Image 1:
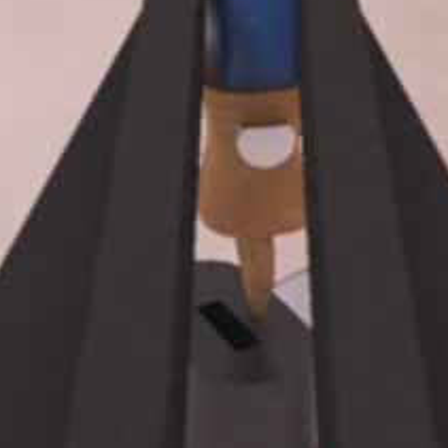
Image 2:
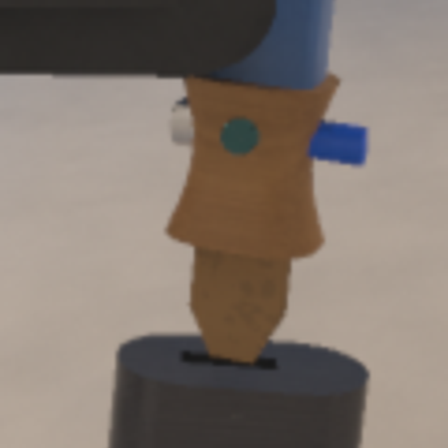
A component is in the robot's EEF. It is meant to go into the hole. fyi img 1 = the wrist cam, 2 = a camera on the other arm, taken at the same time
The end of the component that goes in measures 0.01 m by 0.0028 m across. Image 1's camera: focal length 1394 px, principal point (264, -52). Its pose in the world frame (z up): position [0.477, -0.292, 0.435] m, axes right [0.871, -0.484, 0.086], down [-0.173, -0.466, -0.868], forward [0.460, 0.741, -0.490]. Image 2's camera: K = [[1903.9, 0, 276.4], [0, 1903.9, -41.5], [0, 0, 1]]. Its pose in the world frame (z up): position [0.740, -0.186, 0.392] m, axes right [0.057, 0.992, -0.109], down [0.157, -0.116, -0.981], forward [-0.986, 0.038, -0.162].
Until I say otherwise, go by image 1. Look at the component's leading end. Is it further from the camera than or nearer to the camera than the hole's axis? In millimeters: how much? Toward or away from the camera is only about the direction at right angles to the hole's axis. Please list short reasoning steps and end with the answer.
Image 1: tip at (254, 302), hole at (227, 325)
Image 2: tip at (233, 357), hole at (228, 360)
Let g be the gap along the axis, d the offset away from image 1's camera, and s the offset to the right in image 1
s ≈ 3.3 mm
In image 1 it looks 2.6 mm out along the axis: 0.83 g + 0.56 d - 0.01 s = 2.6
In image 2 it looks 0.4 mm across the axis (right is positive): 0.92 d - 0.4 s = 0.4
Solving: g = 1.9 mm, d = 1.9 mm
So: further, 1.9 mm
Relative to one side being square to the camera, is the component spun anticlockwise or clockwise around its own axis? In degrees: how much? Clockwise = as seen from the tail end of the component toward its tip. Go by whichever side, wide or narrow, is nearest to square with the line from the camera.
anticlockwise, 11°
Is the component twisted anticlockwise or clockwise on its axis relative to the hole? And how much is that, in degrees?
clockwise, 18°
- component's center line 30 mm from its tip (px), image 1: (251, 71)
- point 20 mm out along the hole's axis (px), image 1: (223, 174)
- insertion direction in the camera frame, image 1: [0.02, 0.95, 0.32]
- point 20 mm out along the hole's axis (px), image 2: (247, 183)
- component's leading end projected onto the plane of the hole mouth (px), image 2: (231, 373)
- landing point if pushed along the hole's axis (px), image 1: (255, 315)
